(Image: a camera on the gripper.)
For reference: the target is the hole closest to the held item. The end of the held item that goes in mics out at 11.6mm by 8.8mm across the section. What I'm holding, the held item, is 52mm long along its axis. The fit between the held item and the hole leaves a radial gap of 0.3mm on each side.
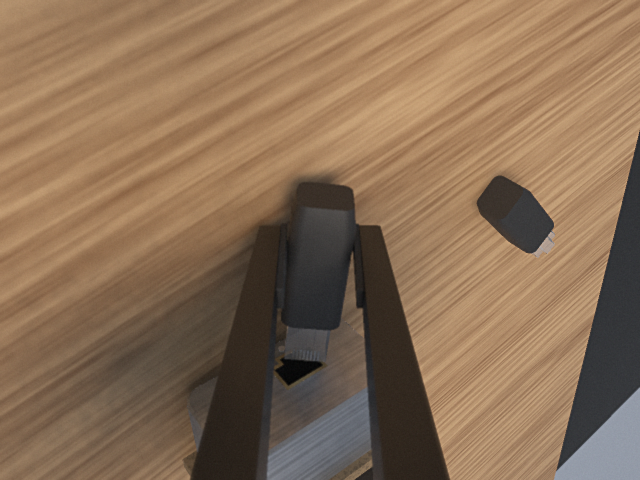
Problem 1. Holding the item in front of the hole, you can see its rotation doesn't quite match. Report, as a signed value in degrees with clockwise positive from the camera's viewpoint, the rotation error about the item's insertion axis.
+37 degrees
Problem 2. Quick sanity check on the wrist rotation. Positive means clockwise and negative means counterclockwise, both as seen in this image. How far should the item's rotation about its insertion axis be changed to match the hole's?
-37°
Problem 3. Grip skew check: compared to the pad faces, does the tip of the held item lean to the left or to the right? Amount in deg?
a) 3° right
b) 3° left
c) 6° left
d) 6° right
c
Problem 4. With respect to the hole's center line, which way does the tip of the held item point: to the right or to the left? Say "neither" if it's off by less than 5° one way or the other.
left
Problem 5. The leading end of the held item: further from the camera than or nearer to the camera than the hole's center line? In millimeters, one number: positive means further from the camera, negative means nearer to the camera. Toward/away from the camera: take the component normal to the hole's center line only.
3.5
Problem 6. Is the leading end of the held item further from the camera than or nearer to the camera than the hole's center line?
further
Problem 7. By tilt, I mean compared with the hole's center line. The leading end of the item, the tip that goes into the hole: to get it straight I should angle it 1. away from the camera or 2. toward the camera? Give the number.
1
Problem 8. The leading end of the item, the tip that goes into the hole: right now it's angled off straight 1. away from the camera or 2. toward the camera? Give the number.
2
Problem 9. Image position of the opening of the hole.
(298, 367)
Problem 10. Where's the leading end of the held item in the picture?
(305, 352)
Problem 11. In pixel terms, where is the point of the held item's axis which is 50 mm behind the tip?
(325, 201)
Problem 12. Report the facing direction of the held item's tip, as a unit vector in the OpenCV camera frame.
[-0.11, 0.83, 0.55]
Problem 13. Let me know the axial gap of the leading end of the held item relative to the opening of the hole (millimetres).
2.2 mm
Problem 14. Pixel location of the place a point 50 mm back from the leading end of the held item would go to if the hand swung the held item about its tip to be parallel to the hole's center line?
(302, 211)
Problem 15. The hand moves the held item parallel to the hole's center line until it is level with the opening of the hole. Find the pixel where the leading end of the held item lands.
(305, 357)
